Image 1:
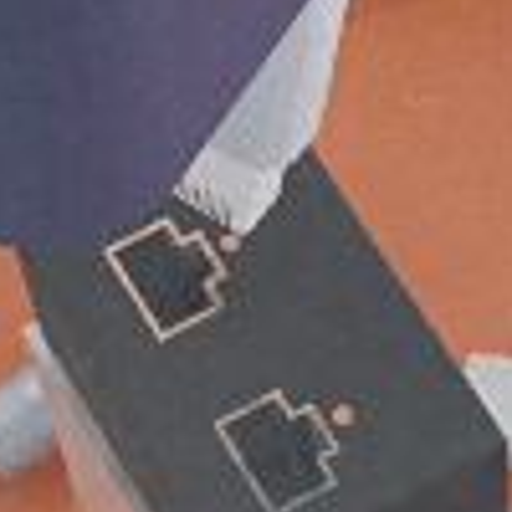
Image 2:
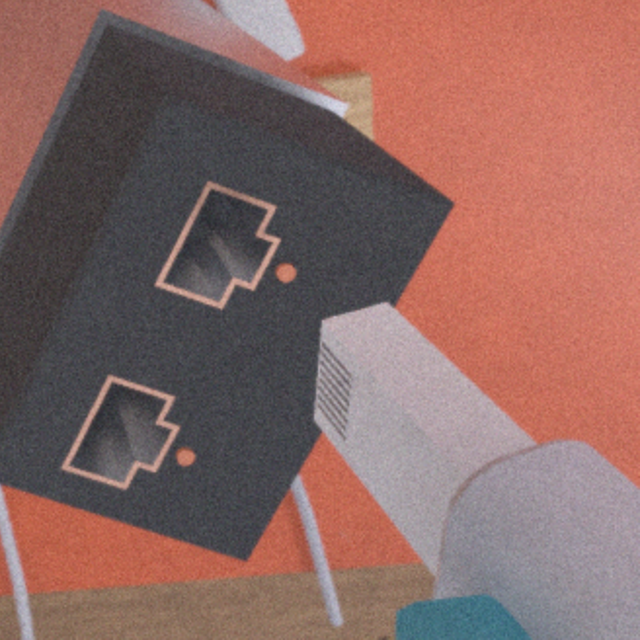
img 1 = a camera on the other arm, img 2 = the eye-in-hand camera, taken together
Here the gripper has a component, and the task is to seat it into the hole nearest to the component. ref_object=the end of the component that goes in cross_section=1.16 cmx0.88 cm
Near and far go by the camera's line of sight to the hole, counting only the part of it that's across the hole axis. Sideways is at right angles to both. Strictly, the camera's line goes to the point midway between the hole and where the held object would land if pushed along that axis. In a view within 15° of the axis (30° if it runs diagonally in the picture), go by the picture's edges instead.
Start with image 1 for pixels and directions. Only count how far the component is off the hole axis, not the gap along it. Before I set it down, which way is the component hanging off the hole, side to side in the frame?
Right

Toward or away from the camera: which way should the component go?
Toward the camera

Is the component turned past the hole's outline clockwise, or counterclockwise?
counterclockwise

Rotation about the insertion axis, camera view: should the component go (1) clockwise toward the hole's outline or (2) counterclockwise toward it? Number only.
1

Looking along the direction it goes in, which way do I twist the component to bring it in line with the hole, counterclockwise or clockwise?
Twist it 28° clockwise.

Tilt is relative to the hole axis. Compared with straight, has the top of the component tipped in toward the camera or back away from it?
It has tipped 3 degrees back away from the camera.

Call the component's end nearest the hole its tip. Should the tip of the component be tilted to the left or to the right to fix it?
The tip should be tilted to the right.

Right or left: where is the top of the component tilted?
right

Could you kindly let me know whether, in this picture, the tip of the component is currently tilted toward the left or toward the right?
The tip is tilted toward the left.
